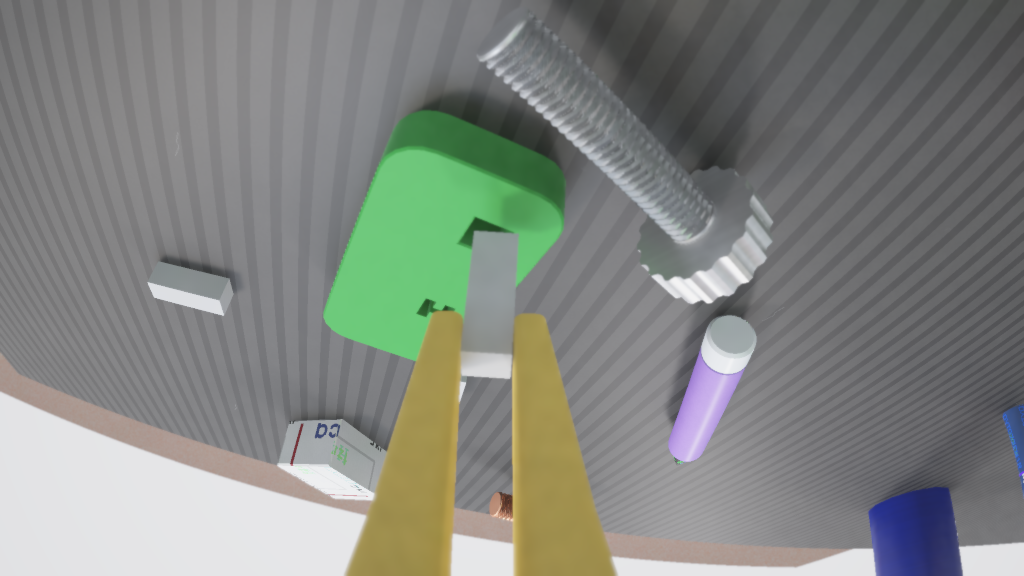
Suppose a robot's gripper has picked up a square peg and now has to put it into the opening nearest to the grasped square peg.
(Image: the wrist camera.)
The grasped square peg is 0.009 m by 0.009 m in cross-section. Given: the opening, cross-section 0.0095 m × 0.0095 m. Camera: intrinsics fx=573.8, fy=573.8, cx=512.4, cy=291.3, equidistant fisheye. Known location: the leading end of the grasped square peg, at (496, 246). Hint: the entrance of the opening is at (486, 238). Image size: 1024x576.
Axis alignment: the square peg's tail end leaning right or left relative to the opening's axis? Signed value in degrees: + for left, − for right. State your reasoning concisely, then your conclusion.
Leading end at (496, 246)
20 mm back along its center line: (489, 328)
If it were straight, that would be at (484, 326)
The difference has a component of 5.1 px right
At about 5.35 px/mm, that's 5.1 / 5.35 = 1.0 mm
Its tail end leans asin(1.0 / 20) = 3° that way, so its leading end points left
=> -3
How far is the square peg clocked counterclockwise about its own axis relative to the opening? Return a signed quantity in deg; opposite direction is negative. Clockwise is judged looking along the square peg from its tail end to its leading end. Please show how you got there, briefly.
Across its leading end, its midline runs from (474, 245) to (517, 248)
Matched to the opening, that would run from (476, 239) to (515, 253)
So it's rolled about 24° counterclockwise
=> 24
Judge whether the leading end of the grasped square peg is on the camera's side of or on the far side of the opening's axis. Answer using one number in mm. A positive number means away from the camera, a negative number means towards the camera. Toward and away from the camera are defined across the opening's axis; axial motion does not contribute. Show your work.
Leading end at (496, 246), opening at (486, 238)
Gap along the axis ≈ 6.8 mm
Pushed straight in, it lands at (499, 223)
Its miss has a component of 17.1 px towards the camera
Scale that way ≈ 3.09 px/mm
Offset = 17.1 / 3.09 = 5.5 mm
=> -5.5
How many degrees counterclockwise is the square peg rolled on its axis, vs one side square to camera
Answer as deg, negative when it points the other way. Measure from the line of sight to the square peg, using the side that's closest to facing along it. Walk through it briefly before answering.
Across its leading end, its midline runs from (474, 245) to (517, 248)
Square to the camera, that would run from (474, 244) to (517, 248)
So it's rolled about 2° counterclockwise
=> 2
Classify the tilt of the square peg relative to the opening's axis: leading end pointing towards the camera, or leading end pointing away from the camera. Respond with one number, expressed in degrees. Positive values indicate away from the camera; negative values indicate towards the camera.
-1
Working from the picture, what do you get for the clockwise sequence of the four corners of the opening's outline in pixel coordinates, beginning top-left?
(475, 218), (514, 233), (496, 257), (458, 243)
